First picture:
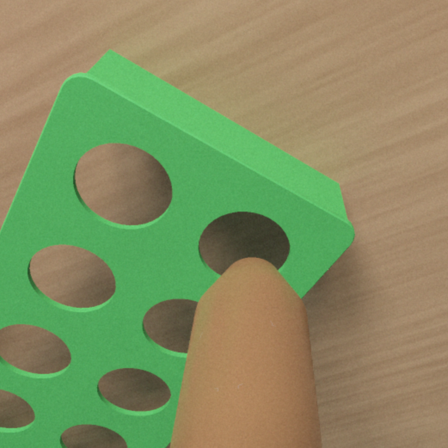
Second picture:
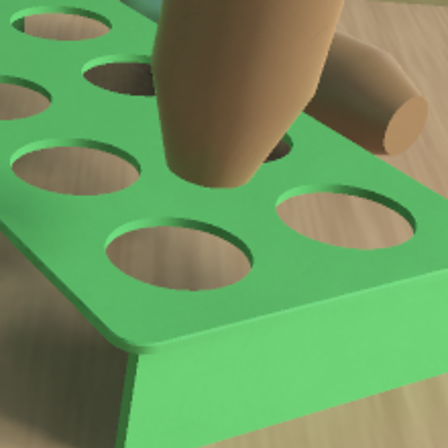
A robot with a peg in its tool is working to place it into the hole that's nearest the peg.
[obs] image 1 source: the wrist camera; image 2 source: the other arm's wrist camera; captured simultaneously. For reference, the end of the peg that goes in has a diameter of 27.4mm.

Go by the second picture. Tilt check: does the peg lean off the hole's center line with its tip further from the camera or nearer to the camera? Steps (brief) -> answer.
If it were straight, the peg would be seen about 67° from end-on
It's seen about 65° from end-on
Its back end leans 67 - 65 = 2° nearer to the camera, so its tip points further from the camera
Answer: Further

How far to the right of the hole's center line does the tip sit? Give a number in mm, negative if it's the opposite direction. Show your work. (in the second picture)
Tip at (208, 167), hole at (178, 252)
Gap along the axis ≈ 18.9 mm
Pushed straight in, it lands at (190, 264)
Its miss has a component of 13.9 px to the right
Scale that way ≈ 5.33 px/mm
Offset = 13.9 / 5.33 = 2.6 mm
Answer: 2.6

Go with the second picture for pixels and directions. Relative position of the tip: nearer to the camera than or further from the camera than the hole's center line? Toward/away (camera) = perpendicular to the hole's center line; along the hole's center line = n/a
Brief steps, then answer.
The second picture: tip at (208, 167), hole at (178, 252)
The first picture: tip at (252, 280), hole at (244, 250)
Let g be the gap along the axis, d the offset away from the second picture's camera, and s the offset to the right in the second picture
s ≈ 2.6 mm
In the second picture it looks 14.8 mm out along the axis: 0.89 g + 0.46 d = 14.8
In the first picture it looks 2.8 mm across the axis (right is positive): -0.92 d - 0.4 s = 2.8
Solving: g = 18.8 mm, d = -4.2 mm
Answer: Nearer

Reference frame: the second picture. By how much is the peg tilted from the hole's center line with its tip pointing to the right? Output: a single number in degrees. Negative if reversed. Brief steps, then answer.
Tip at (208, 167)
20 mm back along its center line: (238, 49)
If it were straight, that would be at (230, 47)
The difference has a component of 8.8 px to the right
At about 6.26 px/mm, that's 8.8 / 6.26 = 1.4 mm
Its back end leans asin(1.4 / 20) = 4° that way, so its tip points to the left
Answer: -4
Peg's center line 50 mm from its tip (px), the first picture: (246, 440)
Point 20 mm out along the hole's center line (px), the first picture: (241, 294)
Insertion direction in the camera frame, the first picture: [0.02, -0.54, 0.84]
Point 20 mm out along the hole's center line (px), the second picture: (196, 149)
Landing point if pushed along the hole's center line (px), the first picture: (254, 240)
